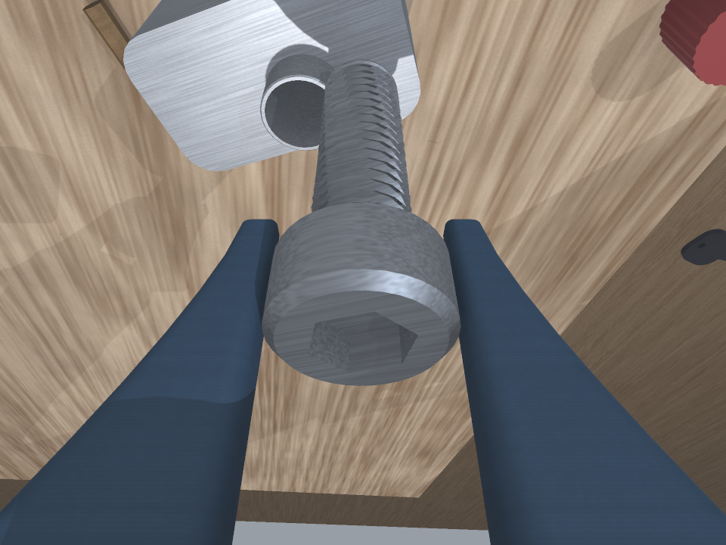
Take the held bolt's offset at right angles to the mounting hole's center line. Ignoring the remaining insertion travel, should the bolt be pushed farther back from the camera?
Yes.
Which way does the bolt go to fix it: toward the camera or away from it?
Away from the camera, 9.1 mm.
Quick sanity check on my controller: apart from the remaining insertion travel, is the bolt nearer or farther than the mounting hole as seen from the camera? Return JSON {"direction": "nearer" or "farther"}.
{"direction": "nearer"}
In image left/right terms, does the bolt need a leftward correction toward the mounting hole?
Yes
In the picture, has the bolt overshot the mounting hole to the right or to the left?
It has overshot to the right.
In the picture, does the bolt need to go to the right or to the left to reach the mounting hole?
It needs to go to the left.
